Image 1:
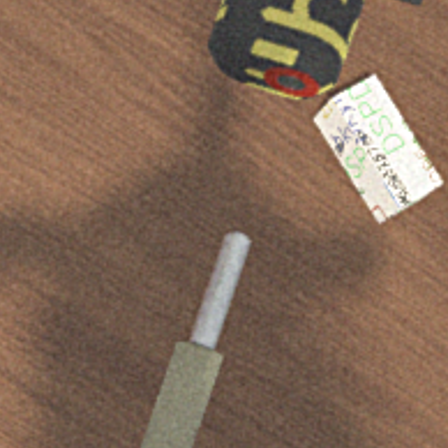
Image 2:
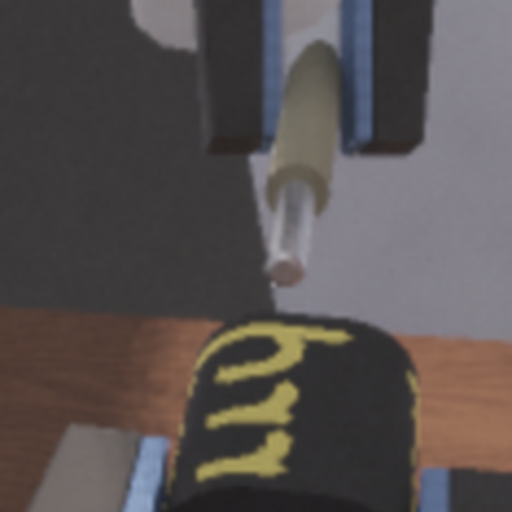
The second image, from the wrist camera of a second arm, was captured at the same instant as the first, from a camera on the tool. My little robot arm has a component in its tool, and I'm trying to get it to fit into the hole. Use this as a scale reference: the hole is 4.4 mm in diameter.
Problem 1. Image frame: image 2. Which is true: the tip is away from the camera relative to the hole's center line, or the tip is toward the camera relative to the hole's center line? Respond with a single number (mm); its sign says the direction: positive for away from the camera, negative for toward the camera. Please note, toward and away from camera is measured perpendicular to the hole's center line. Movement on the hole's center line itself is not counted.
3
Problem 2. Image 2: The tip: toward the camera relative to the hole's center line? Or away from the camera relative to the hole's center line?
away
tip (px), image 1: (239, 235)
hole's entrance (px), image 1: (291, 82)
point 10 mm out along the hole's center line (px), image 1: (269, 146)
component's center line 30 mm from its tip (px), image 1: (173, 426)
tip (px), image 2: (284, 272)
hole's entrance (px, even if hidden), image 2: (266, 372)
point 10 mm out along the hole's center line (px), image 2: (275, 316)
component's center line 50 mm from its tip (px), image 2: (315, 79)
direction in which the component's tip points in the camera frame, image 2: [-0.13, 0.53, -0.84]
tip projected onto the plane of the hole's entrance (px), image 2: (263, 396)
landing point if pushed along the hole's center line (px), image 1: (289, 90)
